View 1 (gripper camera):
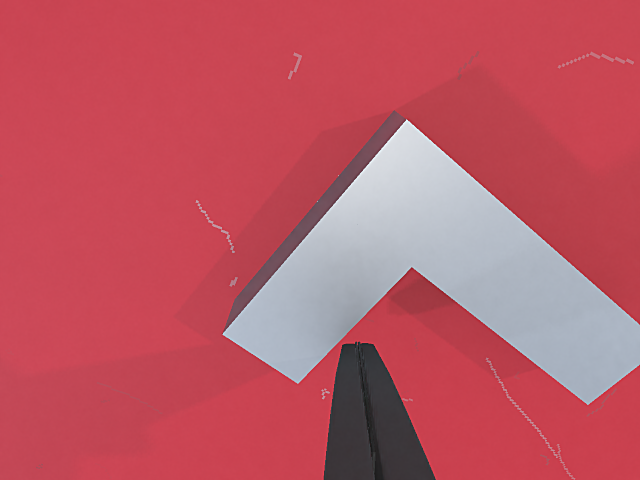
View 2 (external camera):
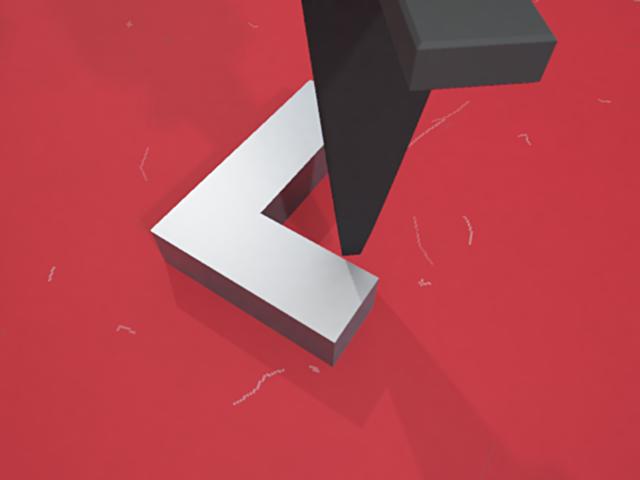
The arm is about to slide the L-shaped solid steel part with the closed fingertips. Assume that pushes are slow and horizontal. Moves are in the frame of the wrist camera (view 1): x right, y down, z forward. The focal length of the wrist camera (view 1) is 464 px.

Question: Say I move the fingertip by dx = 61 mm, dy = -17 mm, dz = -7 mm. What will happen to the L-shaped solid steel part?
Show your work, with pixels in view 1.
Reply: The push goes from [357, 350] to [576, 296].
In view 1, it goes mostly right.
The center of mass is at [435, 271]. Projected to the push's height, it's at [437, 275].
The push's line passes below the center of mass.
Pushing right, below the center of mass, turns it counterclockwise.
Answer: It slides, and turns counterclockwise by about 25° (seen from above).
